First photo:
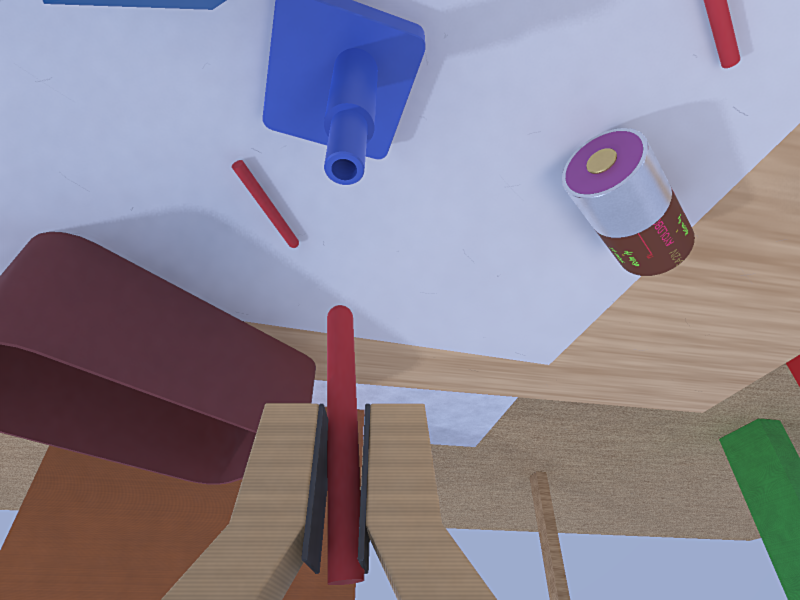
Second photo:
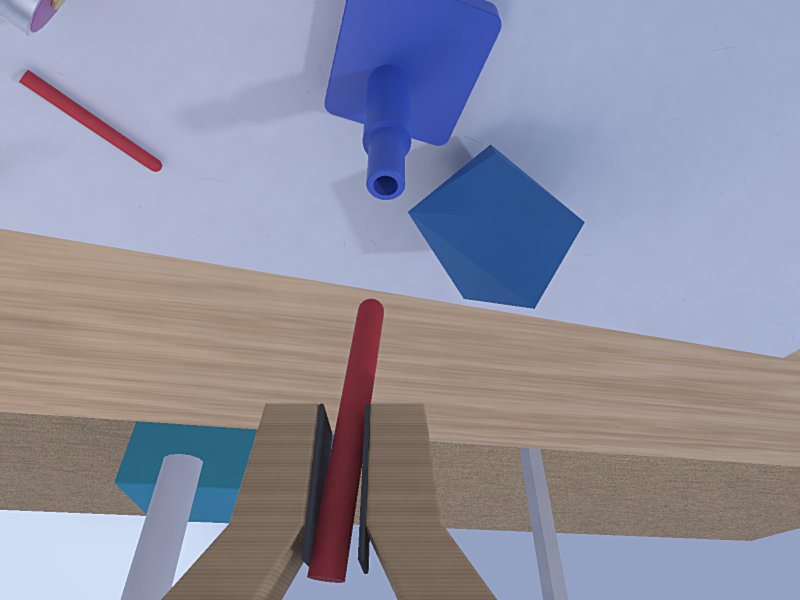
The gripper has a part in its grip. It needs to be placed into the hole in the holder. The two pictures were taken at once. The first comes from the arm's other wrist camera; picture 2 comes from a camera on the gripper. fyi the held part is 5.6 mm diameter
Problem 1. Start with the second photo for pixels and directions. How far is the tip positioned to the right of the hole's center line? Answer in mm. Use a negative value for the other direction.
-2.1
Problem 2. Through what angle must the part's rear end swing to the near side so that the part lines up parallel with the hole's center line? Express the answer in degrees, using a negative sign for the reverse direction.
0
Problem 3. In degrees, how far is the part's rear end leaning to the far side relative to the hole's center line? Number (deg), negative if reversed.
0
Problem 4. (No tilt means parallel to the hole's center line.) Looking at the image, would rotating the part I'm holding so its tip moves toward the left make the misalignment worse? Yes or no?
No
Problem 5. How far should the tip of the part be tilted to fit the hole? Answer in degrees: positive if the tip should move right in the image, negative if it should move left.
-6°
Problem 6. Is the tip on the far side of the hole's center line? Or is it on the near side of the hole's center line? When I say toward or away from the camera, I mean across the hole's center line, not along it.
Near side
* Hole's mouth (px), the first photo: x=344, y=169
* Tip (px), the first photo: x=339, y=307
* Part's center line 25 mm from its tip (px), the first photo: x=342, y=414
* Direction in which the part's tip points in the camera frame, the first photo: [-0.10, -0.79, 0.60]
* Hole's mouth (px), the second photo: x=385, y=185
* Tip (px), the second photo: x=372, y=301
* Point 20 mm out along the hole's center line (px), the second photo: x=384, y=236
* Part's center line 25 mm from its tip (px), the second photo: x=354, y=408
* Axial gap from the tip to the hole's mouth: 43.7 mm
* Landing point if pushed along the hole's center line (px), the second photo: x=378, y=174
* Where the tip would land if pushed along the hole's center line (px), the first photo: x=352, y=181
